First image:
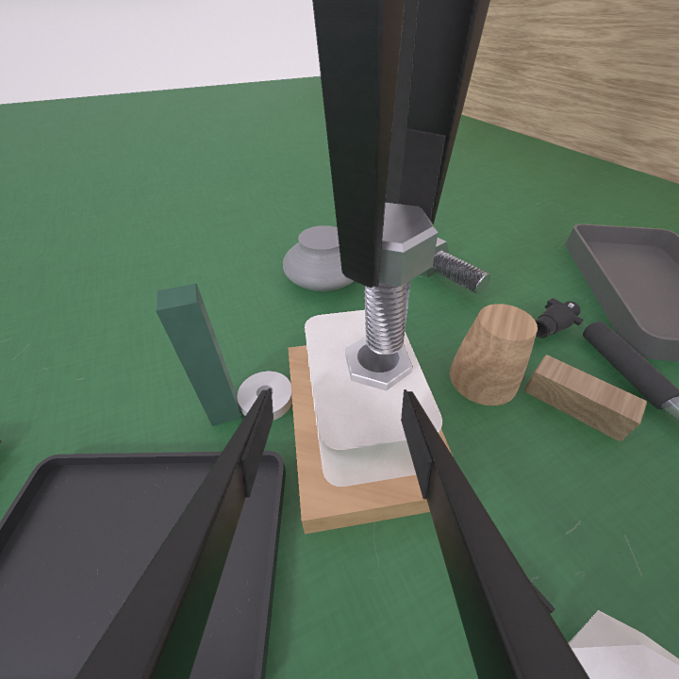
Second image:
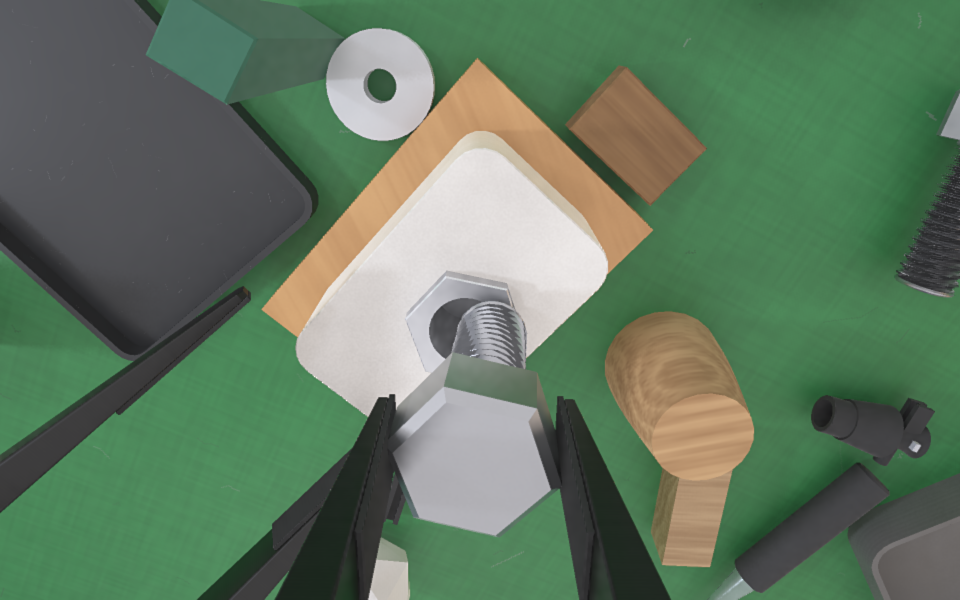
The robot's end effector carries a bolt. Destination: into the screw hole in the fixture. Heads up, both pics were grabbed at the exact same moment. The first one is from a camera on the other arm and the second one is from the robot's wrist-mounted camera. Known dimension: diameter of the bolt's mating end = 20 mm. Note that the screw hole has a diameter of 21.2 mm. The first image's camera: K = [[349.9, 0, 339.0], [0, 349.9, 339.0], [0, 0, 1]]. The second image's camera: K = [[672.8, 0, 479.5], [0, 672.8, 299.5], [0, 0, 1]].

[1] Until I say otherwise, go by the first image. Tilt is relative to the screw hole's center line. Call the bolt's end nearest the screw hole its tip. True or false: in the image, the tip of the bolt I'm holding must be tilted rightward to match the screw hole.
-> False
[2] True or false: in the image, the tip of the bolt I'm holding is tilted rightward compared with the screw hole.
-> True
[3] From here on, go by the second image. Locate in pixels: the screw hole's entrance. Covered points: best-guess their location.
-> (465, 331)
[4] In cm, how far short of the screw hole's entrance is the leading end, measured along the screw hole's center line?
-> 0.36 cm
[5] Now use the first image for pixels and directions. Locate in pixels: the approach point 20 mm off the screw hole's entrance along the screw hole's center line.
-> (380, 327)
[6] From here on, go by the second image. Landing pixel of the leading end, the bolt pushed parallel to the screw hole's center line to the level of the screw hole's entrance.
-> (492, 326)
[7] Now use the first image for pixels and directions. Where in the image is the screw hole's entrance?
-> (378, 356)
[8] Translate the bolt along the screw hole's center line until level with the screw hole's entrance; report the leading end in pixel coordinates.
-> (383, 346)
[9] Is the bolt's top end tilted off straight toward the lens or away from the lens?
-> Toward the lens, 4 degrees.
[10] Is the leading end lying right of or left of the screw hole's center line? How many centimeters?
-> Right, 0.24 cm
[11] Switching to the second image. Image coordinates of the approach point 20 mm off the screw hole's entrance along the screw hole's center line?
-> (463, 362)
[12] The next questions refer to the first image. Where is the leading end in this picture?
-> (384, 341)
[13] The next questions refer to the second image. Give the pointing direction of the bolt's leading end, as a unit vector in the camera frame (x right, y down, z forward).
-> [0.08, -0.36, 0.93]
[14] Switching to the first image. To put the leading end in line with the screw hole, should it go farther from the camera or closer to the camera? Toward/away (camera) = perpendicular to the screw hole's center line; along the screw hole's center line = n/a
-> Closer
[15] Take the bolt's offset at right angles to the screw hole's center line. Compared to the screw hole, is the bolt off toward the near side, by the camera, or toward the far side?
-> Toward the far side, 7.7 mm.
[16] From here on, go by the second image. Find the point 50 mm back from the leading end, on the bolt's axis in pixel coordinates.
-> (478, 424)
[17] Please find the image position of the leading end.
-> (492, 331)
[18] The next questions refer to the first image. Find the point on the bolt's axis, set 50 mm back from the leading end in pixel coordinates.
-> (388, 259)
